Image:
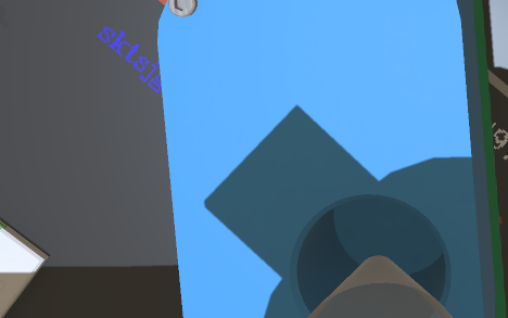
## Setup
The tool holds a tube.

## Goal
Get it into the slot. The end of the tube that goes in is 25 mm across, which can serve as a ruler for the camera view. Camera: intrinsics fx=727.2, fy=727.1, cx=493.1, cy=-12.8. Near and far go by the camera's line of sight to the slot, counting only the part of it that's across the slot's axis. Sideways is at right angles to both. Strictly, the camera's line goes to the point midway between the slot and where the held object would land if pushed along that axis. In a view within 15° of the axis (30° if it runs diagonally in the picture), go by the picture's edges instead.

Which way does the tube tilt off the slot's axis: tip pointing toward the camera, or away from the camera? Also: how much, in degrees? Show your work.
Tip at (377, 271)
10 mm back along its center line: (377, 307)
If it were straight, that would be at (366, 298)
The difference has a component of 5.0 px away from the camera
At about 6.05 px/mm, that's 5.0 / 6.05 = 0.8 mm
Its tail end leans asin(0.8 / 10) = 5° that way, so its tip points toward the camera
Final answer: toward, 5°
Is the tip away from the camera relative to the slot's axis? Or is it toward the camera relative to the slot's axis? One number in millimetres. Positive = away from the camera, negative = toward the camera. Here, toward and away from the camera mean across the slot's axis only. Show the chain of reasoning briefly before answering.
Tip at (377, 271), slot at (370, 274)
Gap along the axis ≈ 3.6 mm
Pushed straight in, it lands at (380, 263)
Its miss has a component of 14.5 px toward the camera
Scale that way ≈ 5.44 px/mm
Offset = 14.5 / 5.44 = 2.7 mm
Final answer: -2.7
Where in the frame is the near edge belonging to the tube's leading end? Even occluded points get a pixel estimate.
(384, 256)
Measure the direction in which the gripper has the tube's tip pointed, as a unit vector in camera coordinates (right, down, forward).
[-0.15, -0.20, 0.97]
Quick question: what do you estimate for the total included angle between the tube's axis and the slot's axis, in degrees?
13°
